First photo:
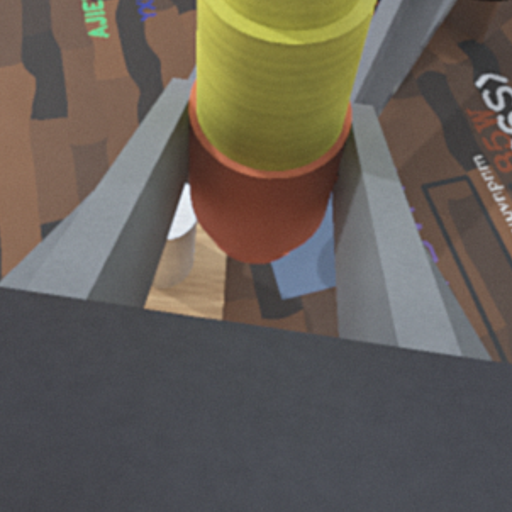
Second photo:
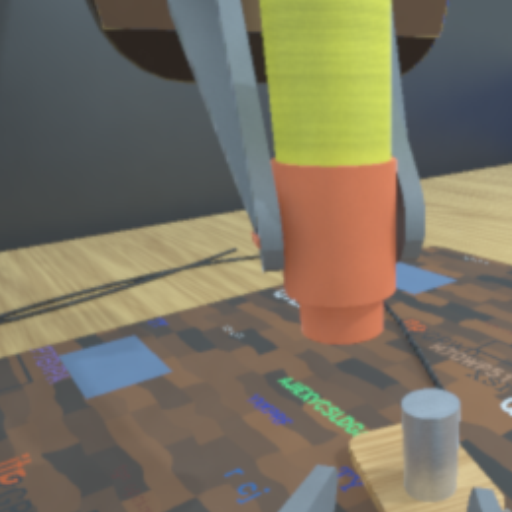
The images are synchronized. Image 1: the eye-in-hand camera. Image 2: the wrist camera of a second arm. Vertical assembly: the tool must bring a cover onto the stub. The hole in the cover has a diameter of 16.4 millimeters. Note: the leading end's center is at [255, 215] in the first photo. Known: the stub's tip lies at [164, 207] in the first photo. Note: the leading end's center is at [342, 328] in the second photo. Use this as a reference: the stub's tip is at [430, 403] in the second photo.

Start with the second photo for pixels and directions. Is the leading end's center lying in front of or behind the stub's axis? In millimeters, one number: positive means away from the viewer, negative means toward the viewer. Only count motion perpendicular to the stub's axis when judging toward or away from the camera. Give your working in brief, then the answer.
The second photo: leading end at [342, 328], stub at [430, 403]
The first photo: leading end at [255, 215], stub at [164, 207]
Let g be the gap along the axis, d the offset away from the second photo's camera, and s the offset to the right in the second photo
s ≈ -22.3 mm
In the second photo it looks 19.1 mm out along the axis: 0.86 g + 0.51 d + 0.05 s = 19.1
In the first photo it looks -1.8 mm out along the axis: 0.45 g - 0.81 d + 0.38 s = -1.8
Solving: g = 21.4 mm, d = 3.6 mm
Final answer: 3.6
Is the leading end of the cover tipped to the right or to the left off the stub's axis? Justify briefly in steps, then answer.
Leading end at [342, 328]
50 mm back along its center line: [330, 102]
If it were straight, that would be at [321, 102]
The difference has a component of 9.0 px to the right
At about 4.84 px/mm, that's 9.0 / 4.84 = 1.9 mm
Its back end leans asin(1.9 / 50) = 2° that way, so its leading end points to the left
Final answer: left
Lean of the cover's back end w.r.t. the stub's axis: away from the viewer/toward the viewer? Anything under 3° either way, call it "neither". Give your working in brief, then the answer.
If it were straight, the cover would be seen about 67° from end-on
It's seen about 68° from end-on
Its back end leans 68 - 67 = 1° away from the viewer, so its leading end points toward the viewer
Final answer: neither
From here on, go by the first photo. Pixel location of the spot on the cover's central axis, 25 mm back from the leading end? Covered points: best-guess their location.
[264, 151]
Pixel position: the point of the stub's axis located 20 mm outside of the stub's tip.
[165, 164]
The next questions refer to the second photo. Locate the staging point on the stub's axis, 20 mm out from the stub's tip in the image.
[430, 335]
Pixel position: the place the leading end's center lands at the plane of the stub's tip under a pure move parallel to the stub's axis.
[349, 400]
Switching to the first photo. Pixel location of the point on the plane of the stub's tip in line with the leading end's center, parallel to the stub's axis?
[246, 258]
